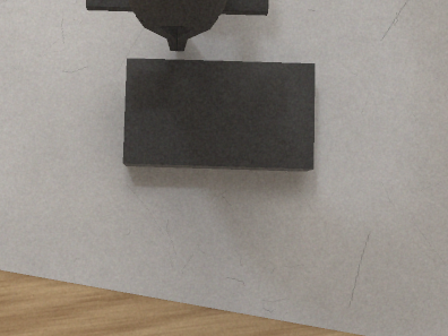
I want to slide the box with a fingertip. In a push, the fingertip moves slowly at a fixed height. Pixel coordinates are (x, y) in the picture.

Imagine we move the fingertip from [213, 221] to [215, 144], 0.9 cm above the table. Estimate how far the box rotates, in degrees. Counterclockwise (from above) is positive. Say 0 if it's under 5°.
0
